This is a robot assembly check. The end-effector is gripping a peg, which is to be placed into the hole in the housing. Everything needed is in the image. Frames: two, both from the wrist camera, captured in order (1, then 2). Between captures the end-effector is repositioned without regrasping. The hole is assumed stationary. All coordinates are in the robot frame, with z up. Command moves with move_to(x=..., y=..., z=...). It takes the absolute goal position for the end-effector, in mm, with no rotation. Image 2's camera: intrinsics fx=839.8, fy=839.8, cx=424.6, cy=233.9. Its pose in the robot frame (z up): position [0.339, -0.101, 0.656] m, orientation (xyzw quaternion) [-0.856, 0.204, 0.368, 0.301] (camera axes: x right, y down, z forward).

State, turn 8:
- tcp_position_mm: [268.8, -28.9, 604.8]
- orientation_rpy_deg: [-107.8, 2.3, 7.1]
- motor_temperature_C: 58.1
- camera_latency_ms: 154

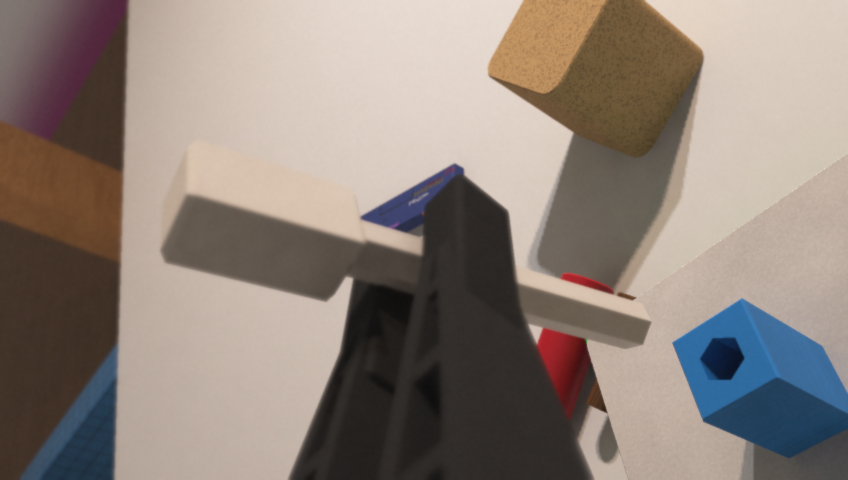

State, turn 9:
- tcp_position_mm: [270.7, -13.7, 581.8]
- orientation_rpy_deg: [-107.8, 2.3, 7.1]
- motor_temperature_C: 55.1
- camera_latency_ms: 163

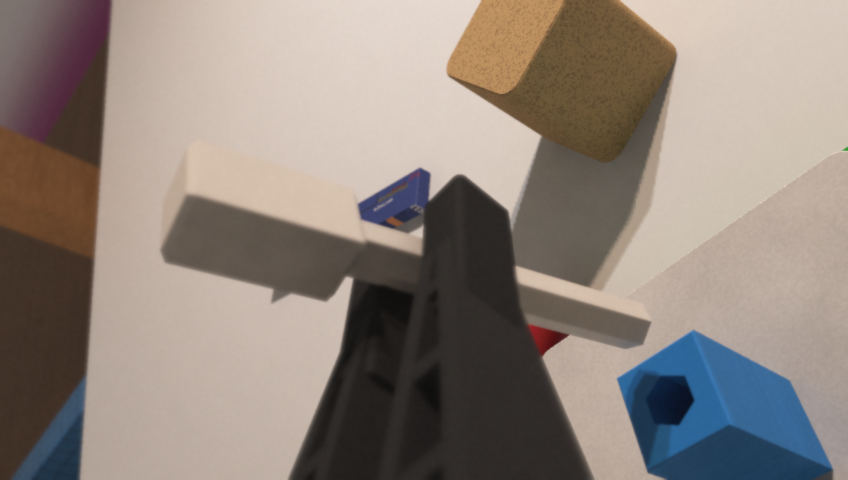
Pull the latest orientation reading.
[-107.8, 2.3, 7.1]
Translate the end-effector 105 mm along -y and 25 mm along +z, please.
move_to(x=270.7, y=-118.7, z=606.8)
